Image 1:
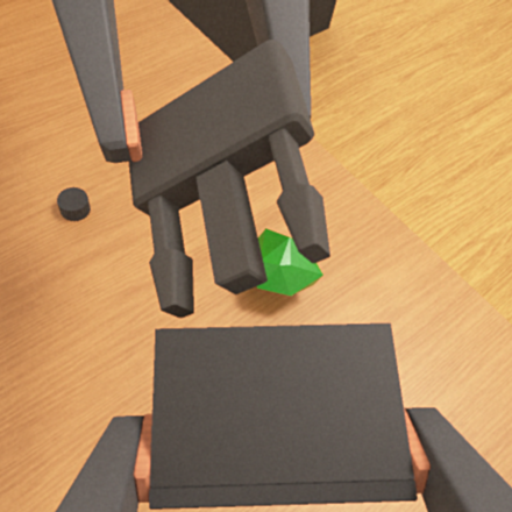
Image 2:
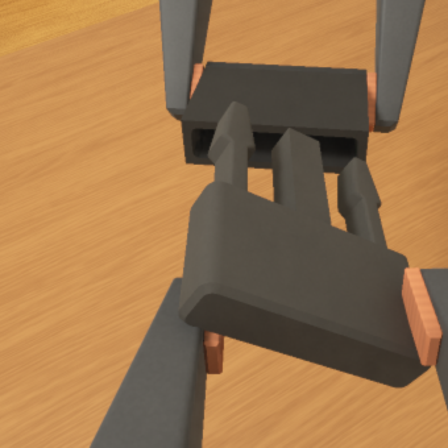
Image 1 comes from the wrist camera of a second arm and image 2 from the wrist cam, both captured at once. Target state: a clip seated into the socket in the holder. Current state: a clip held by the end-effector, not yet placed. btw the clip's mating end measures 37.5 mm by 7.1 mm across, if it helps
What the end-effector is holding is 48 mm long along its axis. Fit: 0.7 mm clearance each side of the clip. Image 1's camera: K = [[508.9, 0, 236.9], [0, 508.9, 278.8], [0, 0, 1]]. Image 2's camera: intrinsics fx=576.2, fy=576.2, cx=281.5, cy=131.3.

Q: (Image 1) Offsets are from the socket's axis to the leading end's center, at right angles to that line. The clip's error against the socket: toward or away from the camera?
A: Toward
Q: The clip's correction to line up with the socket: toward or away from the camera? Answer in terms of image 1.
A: Away
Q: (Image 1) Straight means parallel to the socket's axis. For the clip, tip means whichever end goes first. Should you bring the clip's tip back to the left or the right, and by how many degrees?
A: The left, 9°
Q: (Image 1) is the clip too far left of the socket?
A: yes
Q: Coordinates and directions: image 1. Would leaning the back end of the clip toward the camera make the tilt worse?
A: No
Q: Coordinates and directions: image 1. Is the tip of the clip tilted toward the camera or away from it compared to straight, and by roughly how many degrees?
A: Toward the camera, 3°
